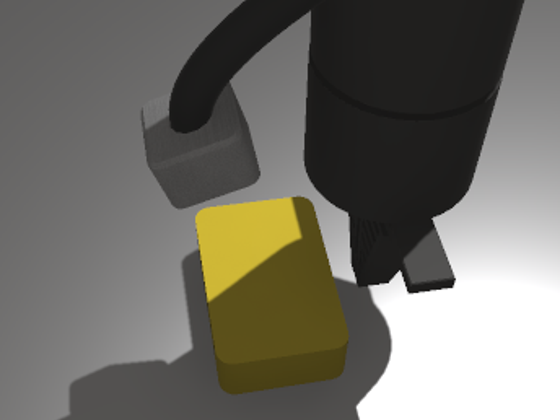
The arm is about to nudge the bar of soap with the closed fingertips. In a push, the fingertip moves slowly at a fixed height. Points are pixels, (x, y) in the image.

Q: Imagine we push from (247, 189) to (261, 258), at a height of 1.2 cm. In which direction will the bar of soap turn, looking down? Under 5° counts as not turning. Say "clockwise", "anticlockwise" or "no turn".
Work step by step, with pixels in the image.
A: In the image, it goes mostly down.
The center of mass is at (268, 290).
The push's line passes through the center of mass.
Pushing down, through the center of mass, slides it with almost no turn.
Answer: no turn
